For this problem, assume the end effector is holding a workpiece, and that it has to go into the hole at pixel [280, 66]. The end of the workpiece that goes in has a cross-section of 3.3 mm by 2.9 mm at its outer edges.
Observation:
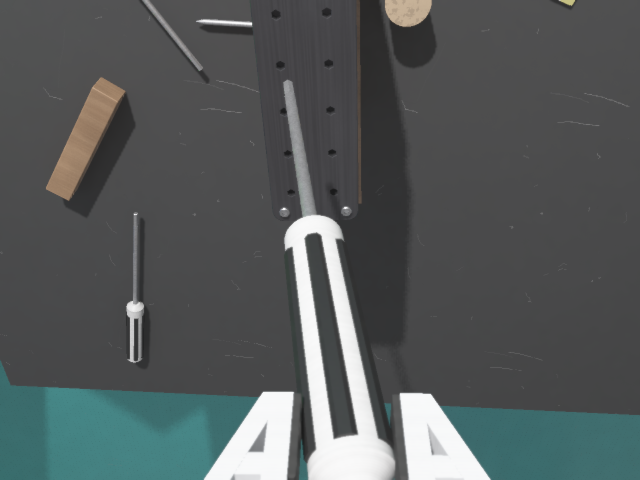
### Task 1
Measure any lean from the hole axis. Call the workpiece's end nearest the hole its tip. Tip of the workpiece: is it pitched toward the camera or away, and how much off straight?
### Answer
Away, 2°

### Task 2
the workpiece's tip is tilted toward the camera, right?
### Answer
no

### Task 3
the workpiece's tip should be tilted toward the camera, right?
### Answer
yes

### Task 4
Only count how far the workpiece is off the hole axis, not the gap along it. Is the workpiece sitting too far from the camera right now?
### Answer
No

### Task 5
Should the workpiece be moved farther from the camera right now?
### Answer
Yes

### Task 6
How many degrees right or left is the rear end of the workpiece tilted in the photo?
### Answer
8° right.

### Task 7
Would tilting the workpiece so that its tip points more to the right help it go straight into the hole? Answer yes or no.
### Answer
yes

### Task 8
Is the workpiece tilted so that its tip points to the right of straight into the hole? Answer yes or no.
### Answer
no

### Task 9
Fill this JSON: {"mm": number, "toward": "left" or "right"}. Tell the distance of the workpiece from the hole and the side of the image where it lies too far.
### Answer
{"mm": 4.0, "toward": "right"}

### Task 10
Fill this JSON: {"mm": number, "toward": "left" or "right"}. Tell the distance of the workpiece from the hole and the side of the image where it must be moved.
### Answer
{"mm": 4.0, "toward": "left"}

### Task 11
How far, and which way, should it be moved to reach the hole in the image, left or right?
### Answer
4.0 mm left
